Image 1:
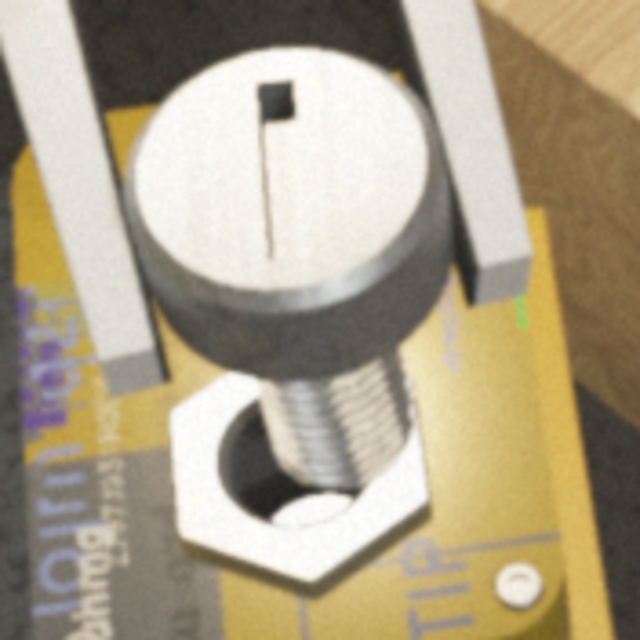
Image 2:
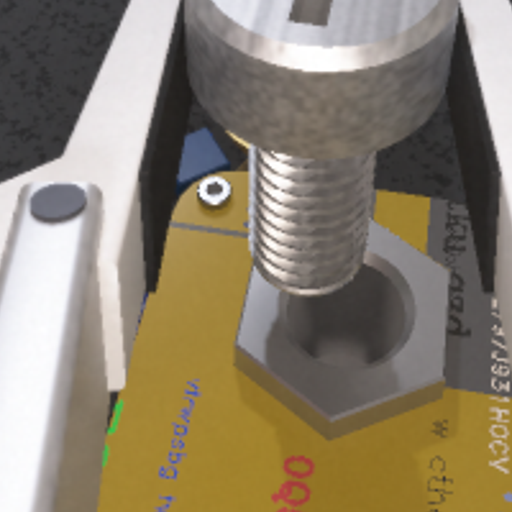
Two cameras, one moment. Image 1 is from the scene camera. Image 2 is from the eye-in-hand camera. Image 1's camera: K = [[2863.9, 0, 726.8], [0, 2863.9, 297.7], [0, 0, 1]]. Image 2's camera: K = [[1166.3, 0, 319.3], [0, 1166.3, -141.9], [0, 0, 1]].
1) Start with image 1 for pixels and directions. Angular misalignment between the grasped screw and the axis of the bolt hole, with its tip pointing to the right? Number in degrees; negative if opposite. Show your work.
Tip at (344, 429)
50 mm back along its center line: (283, 172)
If it were straight, that would be at (284, 172)
The difference has a component of 1.5 px to the left
At about 10.62 px/mm, that's 1.5 / 10.62 = 0.1 mm
Its top leans asin(0.1 / 50) = 0° that way
Final answer: 0
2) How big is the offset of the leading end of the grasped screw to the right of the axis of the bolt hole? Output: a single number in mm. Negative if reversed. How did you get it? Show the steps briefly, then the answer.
Tip at (344, 429), bolt hole at (297, 455)
Gap along the axis ≈ 8.3 mm
Pushed straight in, it lands at (352, 465)
Its miss has a component of 51.1 px to the right
Scale that way ≈ 8.99 px/mm
Offset = 51.1 / 8.99 = 5.7 mm
Final answer: 5.7
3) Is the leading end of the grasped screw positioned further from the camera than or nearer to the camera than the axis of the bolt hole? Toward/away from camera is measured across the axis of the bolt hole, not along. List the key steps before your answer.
Image 1: tip at (344, 429), bolt hole at (297, 455)
Image 2: tip at (307, 247), bolt hole at (346, 306)
Let g be the gap along the axis, d the offset away from image 1's camera, and s the offset to the right in image 1
s ≈ 5.7 mm
In image 1 it looks 1.4 mm out along the axis: 0.5 g + 0.87 d - 0.02 s = 1.4
In image 2 it looks 6.8 mm out along the axis: 0.55 g - 0.83 d - 0.06 s = 6.8
Solving: g = 8.4 mm, d = -3.1 mm
Final answer: Nearer
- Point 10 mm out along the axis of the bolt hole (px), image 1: (285, 411)
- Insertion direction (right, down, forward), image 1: [0.00, 0.53, 0.85]
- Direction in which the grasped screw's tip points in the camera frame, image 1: [0.00, 0.53, 0.85]
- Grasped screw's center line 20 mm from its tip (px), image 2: (312, 148)
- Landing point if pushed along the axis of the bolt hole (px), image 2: (305, 284)
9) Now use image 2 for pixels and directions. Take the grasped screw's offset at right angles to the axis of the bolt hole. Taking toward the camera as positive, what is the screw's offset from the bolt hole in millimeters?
-2.9 mm
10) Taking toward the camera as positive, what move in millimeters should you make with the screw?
2.9 mm
